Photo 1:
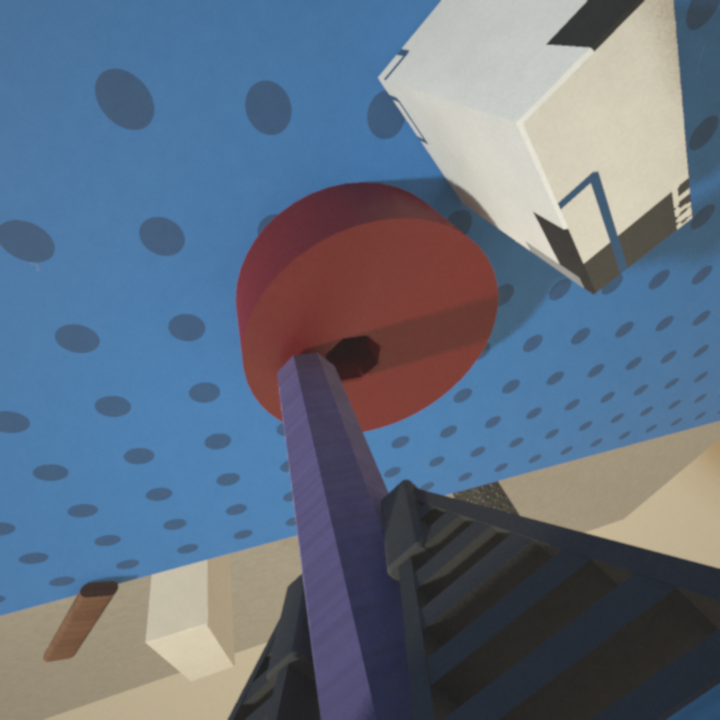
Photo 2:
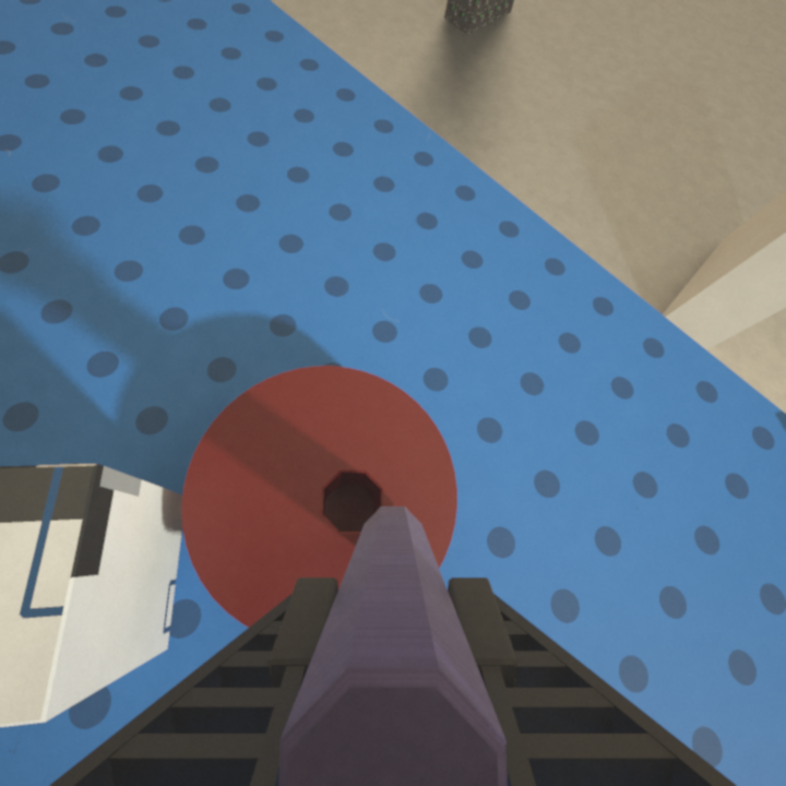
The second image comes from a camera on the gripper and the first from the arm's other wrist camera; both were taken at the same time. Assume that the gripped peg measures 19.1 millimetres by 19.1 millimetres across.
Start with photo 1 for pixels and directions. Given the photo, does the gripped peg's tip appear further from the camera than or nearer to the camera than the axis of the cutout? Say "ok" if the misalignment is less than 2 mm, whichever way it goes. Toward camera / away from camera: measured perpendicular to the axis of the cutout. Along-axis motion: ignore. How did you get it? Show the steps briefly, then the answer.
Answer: Tip at [306, 377], cutout at [353, 360]
Gap along the axis ≈ 3.9 mm
Pushed straight in, it lands at [304, 370]
Its miss has a component of 7.6 px nearer to the camera
Scale that way ≈ 2.01 px/mm
Offset = 7.6 / 2.01 = 3.8 mm
Answer: nearer

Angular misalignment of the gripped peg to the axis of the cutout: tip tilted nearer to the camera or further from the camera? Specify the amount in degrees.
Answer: further, 15°

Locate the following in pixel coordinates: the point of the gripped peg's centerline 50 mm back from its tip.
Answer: [335, 484]

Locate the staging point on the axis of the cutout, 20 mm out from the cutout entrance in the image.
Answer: [371, 400]

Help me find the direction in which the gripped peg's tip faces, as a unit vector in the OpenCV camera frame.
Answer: [-0.25, -0.44, 0.86]

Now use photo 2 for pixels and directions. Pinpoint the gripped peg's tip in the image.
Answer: [392, 535]

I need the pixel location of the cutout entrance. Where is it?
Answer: [352, 500]

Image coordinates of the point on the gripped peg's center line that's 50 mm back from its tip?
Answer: [392, 584]

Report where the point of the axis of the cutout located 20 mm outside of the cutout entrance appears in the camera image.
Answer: [355, 493]

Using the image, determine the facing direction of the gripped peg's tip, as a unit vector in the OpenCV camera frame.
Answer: [0.00, 0.14, 0.99]

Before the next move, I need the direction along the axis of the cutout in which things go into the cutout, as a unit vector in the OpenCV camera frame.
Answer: [-0.14, 0.36, 0.92]

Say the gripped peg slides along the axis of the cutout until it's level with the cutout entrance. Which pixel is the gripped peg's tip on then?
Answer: [391, 535]

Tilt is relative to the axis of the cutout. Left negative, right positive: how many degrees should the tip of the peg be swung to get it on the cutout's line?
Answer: -8°

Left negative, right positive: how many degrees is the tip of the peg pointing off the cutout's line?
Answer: 8°
